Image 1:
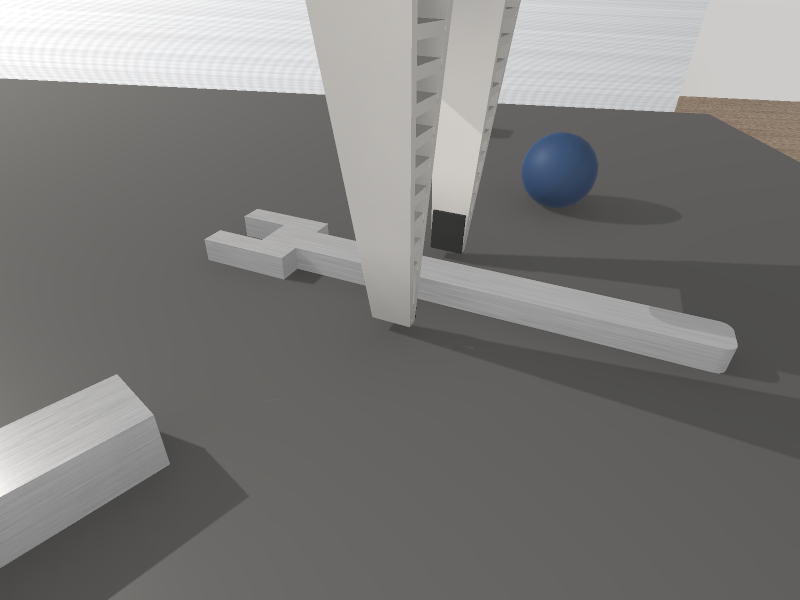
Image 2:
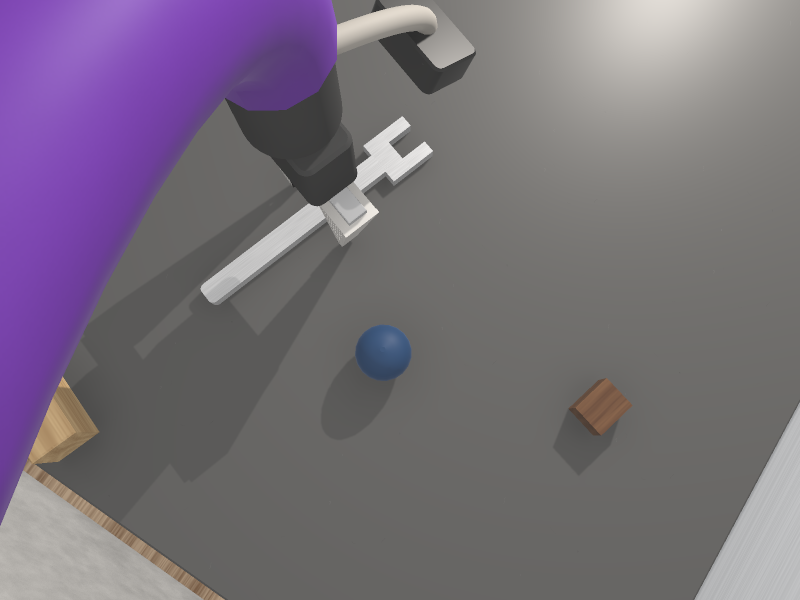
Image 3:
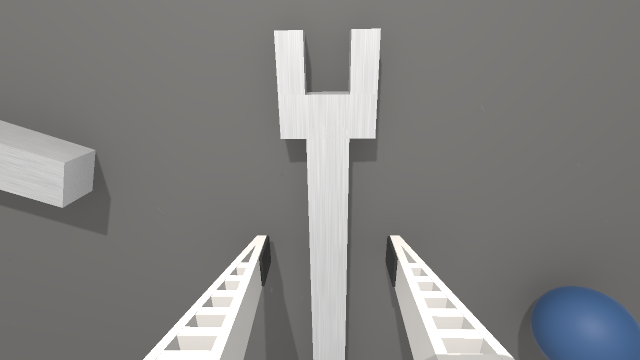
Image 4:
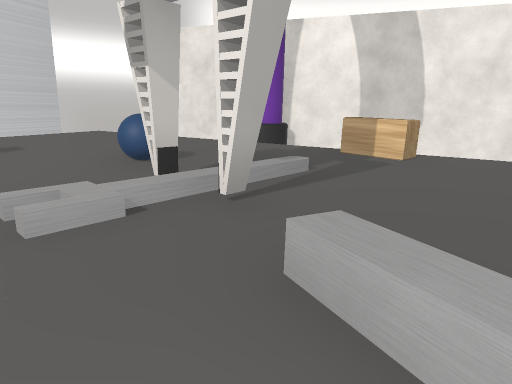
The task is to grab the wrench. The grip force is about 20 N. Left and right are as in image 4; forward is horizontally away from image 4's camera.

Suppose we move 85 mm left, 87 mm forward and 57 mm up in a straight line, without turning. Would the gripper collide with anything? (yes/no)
no
